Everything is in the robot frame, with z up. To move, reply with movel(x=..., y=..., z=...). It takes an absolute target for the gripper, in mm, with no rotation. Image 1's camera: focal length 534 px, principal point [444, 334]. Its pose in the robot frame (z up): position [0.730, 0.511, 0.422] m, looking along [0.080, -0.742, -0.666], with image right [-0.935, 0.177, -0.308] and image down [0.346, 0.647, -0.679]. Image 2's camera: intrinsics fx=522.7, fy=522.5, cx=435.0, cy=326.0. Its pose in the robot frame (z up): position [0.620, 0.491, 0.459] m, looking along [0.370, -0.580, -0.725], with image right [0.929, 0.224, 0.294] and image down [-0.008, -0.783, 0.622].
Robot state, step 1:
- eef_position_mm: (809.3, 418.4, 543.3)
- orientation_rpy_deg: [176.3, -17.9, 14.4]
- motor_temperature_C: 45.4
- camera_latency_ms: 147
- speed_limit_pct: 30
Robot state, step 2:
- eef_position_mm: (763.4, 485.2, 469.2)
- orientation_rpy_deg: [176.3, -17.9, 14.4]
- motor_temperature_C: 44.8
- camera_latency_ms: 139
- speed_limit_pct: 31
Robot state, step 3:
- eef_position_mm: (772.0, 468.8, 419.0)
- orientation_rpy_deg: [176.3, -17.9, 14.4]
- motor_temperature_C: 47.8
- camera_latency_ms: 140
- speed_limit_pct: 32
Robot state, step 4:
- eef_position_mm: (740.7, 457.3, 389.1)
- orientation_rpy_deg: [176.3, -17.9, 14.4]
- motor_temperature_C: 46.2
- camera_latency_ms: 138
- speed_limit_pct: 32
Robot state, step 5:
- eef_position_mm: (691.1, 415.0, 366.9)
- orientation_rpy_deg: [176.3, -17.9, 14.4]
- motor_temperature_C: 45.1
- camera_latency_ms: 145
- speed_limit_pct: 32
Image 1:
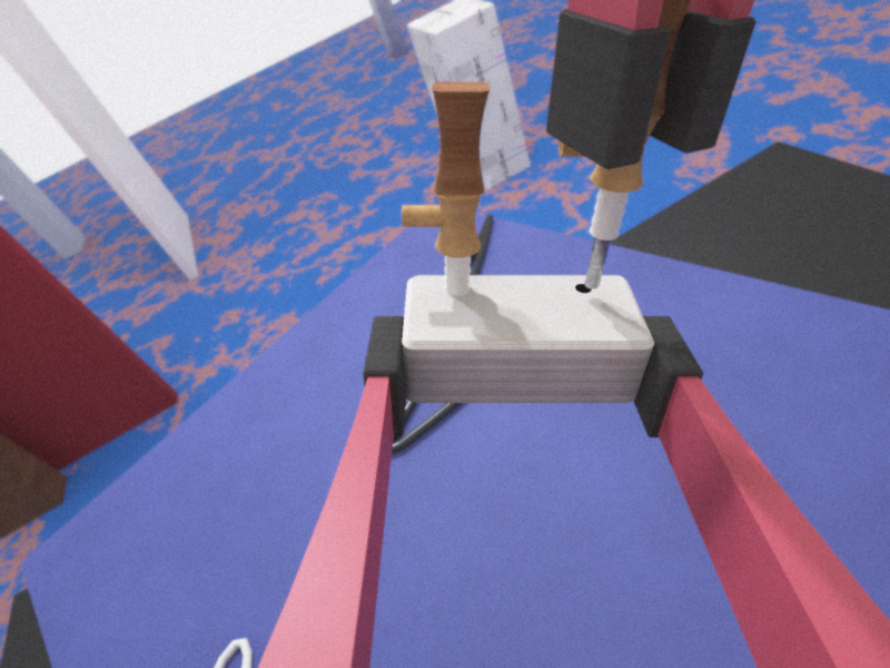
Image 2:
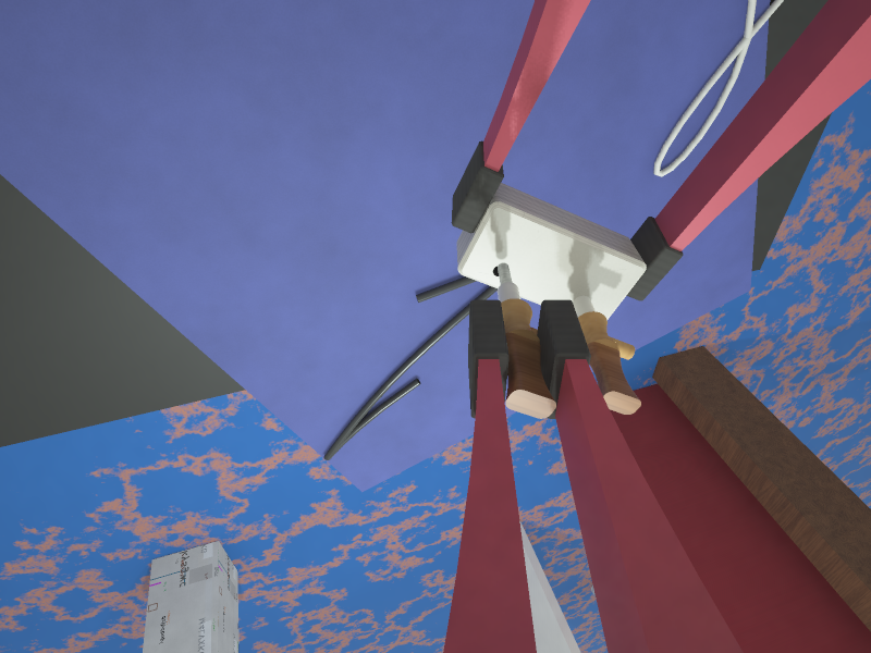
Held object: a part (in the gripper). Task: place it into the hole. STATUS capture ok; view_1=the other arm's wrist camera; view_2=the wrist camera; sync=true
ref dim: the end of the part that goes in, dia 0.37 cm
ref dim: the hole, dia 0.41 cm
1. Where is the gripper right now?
(691.1, 415.0, 366.9)

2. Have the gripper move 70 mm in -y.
movel(x=691.1, y=345.0, z=366.9)

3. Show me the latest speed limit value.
32%

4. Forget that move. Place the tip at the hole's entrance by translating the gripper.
movel(x=692.4, y=411.4, z=363.4)

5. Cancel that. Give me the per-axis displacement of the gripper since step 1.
(-118.2, -3.4, -176.4)
